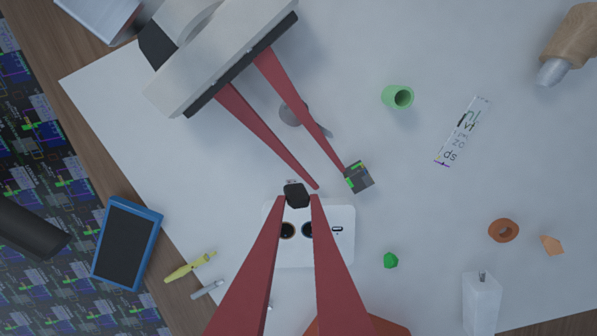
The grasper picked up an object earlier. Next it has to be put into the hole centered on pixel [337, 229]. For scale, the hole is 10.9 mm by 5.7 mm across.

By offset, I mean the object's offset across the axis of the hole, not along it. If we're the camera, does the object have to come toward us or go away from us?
away from us
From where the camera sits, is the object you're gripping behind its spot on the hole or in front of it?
In front
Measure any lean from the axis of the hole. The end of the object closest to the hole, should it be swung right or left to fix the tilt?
It should be swung right.
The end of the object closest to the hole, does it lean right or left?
It leans left.
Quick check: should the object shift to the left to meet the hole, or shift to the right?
It should shift to the right.
